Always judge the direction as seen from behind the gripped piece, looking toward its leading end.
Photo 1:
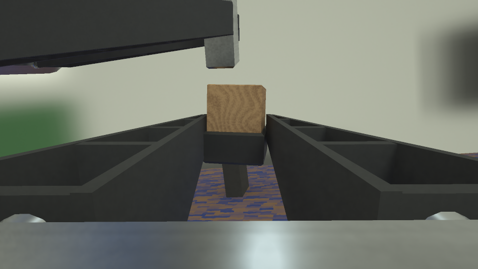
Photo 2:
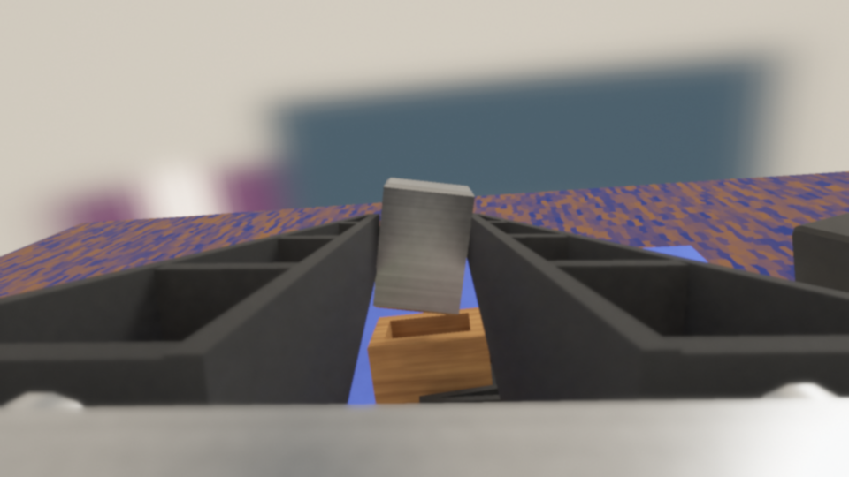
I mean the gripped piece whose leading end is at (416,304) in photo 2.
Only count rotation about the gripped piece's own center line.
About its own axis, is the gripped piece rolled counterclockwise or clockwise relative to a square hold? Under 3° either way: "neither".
neither

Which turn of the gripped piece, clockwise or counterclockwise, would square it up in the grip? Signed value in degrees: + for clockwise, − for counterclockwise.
0

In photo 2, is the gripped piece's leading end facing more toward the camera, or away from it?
away
